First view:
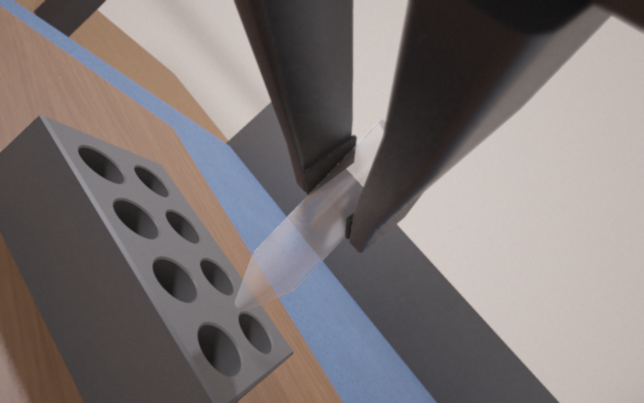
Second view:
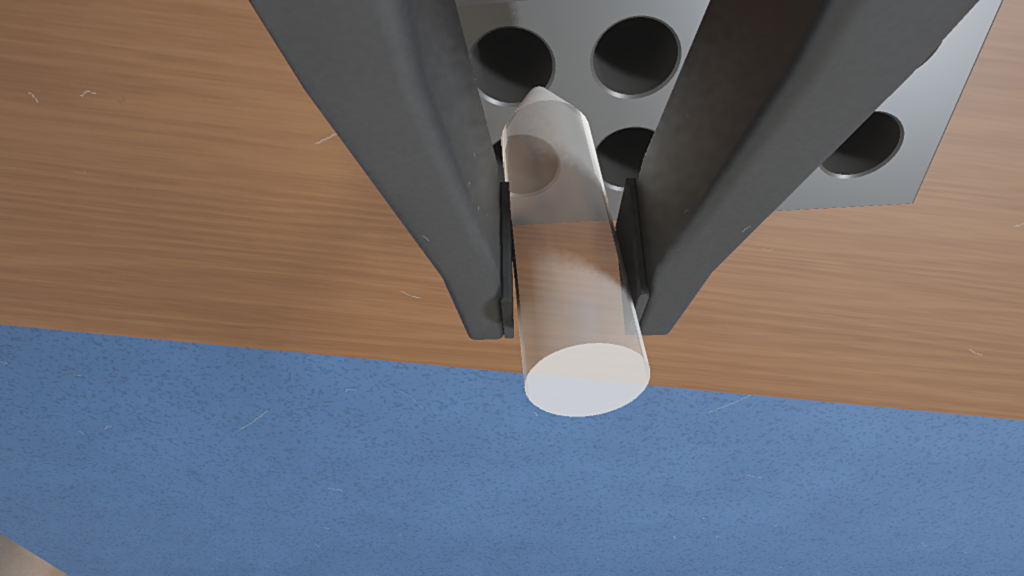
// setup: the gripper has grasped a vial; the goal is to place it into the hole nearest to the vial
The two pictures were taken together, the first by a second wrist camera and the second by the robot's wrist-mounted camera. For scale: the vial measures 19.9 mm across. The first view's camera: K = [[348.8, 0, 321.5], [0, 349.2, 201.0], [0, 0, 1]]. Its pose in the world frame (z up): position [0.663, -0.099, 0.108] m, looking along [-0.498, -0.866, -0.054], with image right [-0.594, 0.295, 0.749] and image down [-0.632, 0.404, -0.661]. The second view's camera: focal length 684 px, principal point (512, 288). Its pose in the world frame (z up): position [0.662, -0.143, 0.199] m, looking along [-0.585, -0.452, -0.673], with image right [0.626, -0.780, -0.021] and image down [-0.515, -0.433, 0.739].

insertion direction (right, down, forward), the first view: [-0.75, 0.66, 0.05]
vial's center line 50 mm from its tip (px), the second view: (562, 237)
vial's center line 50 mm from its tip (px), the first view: (334, 207)
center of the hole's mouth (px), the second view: (511, 68)
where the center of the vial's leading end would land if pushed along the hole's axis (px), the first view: (210, 332)
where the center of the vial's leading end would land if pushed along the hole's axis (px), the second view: (538, 64)
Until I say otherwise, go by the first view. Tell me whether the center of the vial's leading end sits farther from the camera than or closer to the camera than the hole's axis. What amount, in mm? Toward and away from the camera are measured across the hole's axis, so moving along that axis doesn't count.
farther, 0.6 mm
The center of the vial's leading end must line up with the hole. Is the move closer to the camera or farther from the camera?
closer
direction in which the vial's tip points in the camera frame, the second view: [-0.07, -0.73, 0.68]
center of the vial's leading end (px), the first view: (239, 306)
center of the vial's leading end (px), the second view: (538, 95)
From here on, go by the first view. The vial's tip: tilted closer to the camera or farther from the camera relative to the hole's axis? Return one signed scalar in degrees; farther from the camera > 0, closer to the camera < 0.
-1
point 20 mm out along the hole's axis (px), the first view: (262, 312)
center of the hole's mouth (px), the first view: (221, 348)
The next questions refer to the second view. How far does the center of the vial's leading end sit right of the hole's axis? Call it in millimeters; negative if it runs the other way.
6.9
